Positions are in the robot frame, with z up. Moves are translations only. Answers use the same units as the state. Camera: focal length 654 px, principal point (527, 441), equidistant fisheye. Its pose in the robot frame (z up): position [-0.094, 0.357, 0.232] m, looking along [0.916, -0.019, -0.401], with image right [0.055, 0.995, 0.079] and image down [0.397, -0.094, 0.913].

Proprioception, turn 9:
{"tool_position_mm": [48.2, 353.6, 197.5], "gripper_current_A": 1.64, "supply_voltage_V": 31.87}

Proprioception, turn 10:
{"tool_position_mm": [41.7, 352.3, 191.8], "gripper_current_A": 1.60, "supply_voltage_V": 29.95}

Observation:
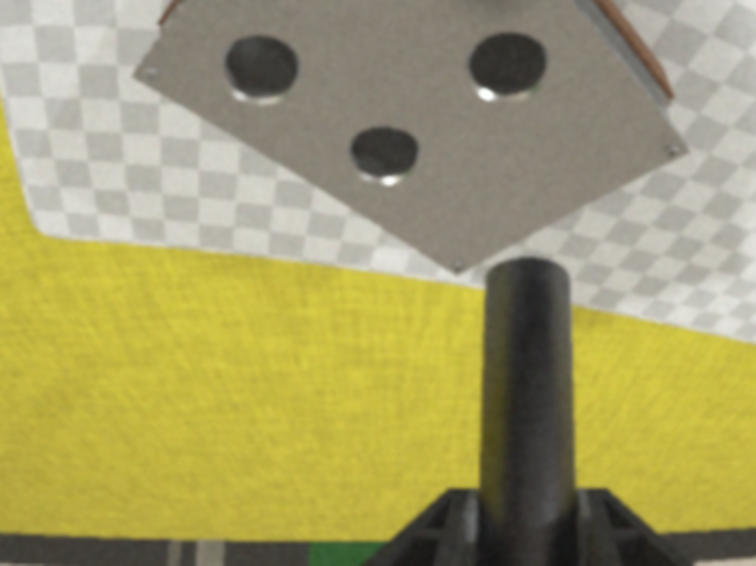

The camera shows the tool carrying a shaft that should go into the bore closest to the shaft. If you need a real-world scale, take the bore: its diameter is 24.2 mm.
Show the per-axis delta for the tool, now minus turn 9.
[-6.5, -1.3, -5.7]

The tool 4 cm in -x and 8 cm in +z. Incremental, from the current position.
[-40.0, 0.0, 80.0]

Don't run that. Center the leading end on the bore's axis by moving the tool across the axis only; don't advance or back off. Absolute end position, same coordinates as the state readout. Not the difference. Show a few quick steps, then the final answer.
Now at [41.7, 352.3, 191.8]
Move by [-8.7, 0.8, 0.0]
x: 41.7 - 8.7 = 33.0
y: 352.3 + 0.8 = 353.1
z: 191.8 + 0.0 = 191.8
Answer: [33.0, 353.1, 191.8]
